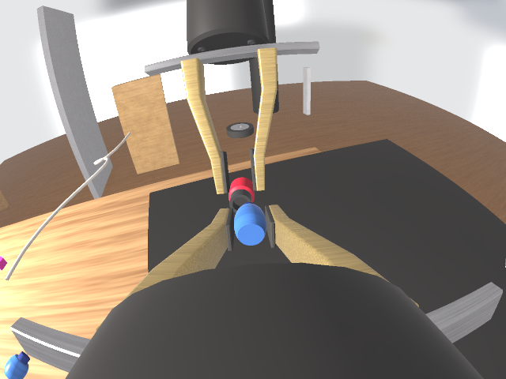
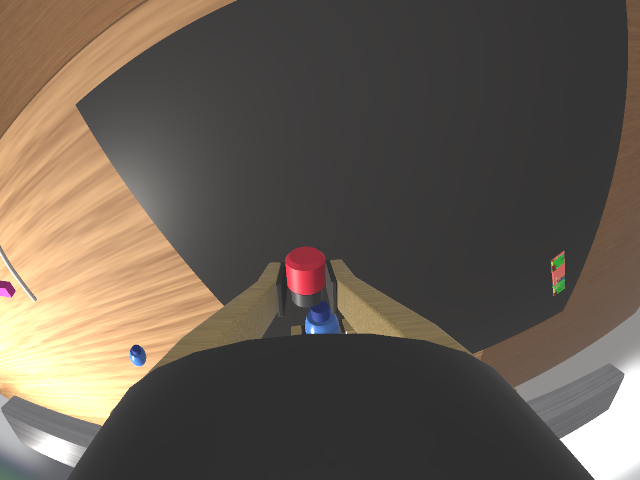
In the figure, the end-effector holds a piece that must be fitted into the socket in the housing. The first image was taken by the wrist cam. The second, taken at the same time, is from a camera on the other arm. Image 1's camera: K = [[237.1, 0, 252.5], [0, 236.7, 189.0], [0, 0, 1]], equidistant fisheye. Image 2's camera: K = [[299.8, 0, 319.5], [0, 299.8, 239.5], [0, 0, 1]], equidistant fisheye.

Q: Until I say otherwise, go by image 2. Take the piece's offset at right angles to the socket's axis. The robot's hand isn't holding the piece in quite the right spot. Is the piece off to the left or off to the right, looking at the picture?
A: It's off to the right.
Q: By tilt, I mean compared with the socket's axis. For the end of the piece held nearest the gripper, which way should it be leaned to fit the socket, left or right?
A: left
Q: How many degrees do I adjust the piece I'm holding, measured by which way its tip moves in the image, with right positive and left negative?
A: 4°
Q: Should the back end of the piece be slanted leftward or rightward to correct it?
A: It should be slanted leftward.
